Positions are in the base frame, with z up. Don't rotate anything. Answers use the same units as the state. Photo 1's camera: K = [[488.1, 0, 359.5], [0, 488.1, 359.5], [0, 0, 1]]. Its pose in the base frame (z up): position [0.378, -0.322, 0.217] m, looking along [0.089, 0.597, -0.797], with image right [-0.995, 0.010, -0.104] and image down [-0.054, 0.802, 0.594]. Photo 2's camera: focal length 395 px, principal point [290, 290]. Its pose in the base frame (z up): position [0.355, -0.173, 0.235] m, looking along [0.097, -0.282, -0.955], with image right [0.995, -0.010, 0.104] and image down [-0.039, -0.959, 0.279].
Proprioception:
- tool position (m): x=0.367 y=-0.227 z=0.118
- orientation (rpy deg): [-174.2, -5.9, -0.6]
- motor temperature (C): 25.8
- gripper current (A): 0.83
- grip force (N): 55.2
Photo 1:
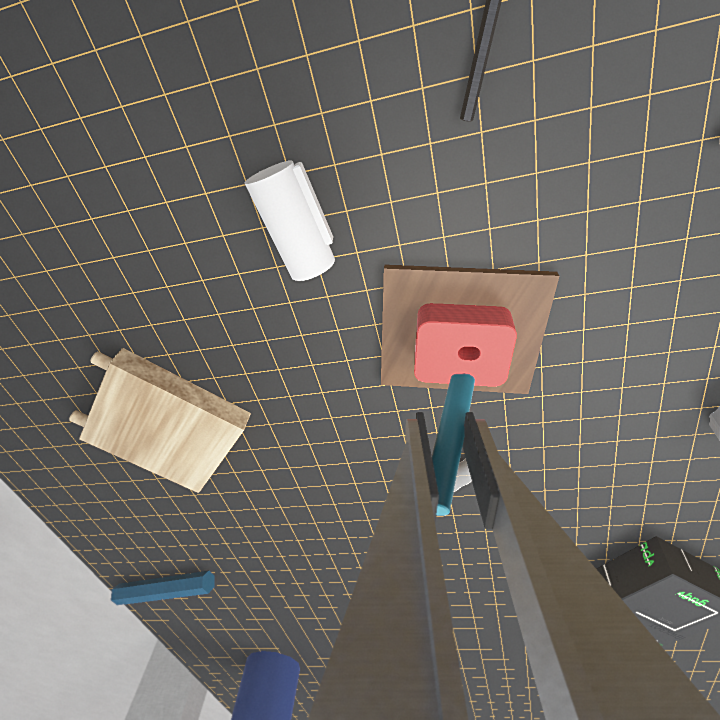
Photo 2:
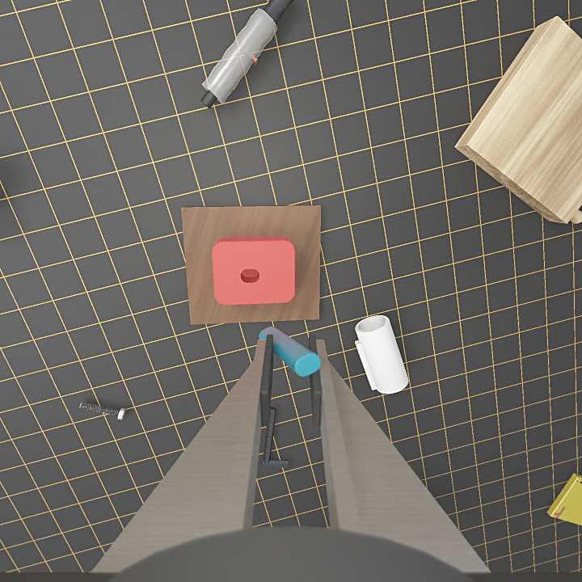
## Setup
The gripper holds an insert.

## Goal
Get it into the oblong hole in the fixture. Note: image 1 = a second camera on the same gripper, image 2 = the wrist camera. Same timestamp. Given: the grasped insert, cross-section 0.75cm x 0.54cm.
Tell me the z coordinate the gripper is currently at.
0.118 m

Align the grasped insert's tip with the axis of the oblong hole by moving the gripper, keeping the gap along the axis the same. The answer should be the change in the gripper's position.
x=-0.006 y=0.014 z=0.000
